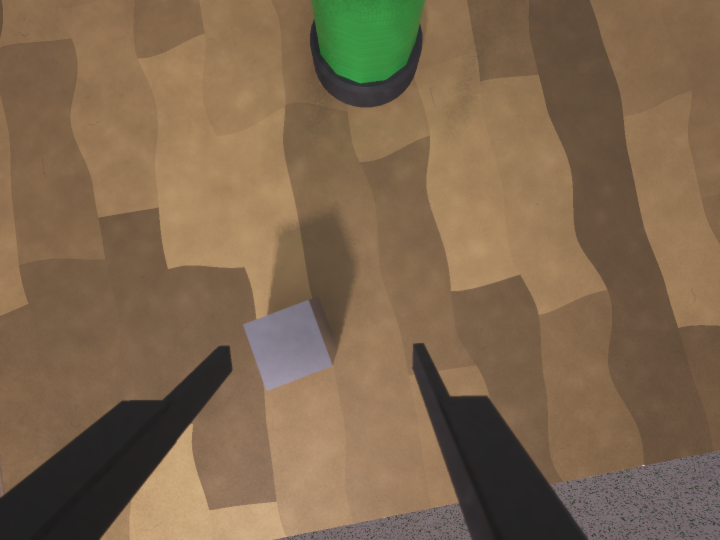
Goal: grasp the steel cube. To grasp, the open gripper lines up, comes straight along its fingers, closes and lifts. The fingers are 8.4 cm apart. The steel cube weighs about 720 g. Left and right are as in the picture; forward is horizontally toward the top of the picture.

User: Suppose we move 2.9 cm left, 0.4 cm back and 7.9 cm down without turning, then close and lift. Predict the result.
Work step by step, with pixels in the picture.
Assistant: Open fingertips: [241, 333] and [352, 332]
Their height above the table: 1.6 cm
Way in: clear.
The fingers overlap it by 3.2 cm from their tips.
Width at the pads: 5.4 cm
Once gripped, the pads press on it about 10° from head-on.
Weight: about 720 g
Center of mass: [295, 337]
The pads can hold that.
Answer: It's held firmly, and lifts cleanly.

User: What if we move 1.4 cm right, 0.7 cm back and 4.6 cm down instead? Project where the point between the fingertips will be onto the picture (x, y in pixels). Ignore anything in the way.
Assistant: [354, 348]

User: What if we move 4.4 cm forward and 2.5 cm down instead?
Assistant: [328, 265]

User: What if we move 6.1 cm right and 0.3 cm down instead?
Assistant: [450, 354]

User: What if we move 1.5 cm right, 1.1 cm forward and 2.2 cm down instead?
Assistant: [355, 324]

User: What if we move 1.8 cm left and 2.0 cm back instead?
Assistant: [283, 399]

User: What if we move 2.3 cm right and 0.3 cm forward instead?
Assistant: [370, 349]

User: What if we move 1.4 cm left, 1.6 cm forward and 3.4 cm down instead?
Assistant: [307, 313]
